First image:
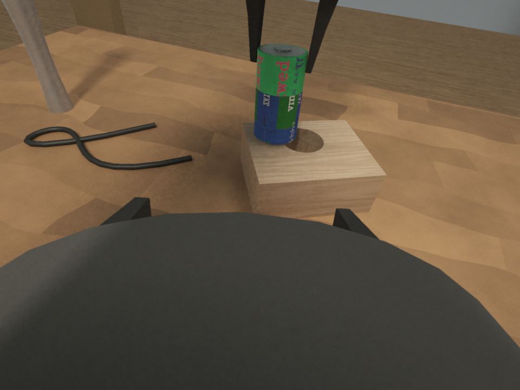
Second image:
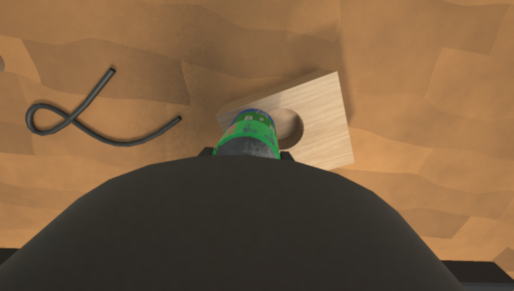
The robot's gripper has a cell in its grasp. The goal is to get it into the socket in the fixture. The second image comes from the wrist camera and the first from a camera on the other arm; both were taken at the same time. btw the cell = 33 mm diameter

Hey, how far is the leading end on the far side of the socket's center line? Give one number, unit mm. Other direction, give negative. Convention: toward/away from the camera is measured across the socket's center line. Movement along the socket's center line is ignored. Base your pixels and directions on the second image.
-3.3
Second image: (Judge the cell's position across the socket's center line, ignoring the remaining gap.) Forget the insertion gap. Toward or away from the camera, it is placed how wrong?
Too much toward the camera
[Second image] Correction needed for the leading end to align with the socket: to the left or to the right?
Right
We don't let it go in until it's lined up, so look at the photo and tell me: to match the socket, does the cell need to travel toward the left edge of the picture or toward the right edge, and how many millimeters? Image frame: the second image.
Toward the right edge, 21.3 mm
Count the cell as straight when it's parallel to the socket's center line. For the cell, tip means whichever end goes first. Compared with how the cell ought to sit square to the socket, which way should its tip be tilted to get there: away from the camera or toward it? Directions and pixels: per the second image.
Toward it
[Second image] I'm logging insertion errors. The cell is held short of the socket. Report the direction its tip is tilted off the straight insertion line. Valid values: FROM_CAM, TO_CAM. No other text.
FROM_CAM
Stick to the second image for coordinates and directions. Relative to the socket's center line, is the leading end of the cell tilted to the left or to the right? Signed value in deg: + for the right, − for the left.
1
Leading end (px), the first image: (274, 133)
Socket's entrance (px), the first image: (302, 139)
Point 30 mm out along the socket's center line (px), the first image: (309, 103)
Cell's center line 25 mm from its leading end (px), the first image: (277, 103)
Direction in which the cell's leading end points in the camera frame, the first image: [-0.05, 0.77, 0.64]
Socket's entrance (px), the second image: (281, 130)
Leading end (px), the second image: (253, 130)
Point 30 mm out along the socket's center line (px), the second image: (286, 146)
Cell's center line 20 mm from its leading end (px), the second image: (251, 138)
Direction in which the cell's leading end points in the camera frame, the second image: [0.04, -0.35, 0.94]
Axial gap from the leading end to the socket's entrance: 1.2 mm
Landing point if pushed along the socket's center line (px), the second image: (253, 129)
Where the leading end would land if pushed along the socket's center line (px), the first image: (274, 135)
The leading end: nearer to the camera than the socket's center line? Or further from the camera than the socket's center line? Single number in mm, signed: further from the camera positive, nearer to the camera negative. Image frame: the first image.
0.4
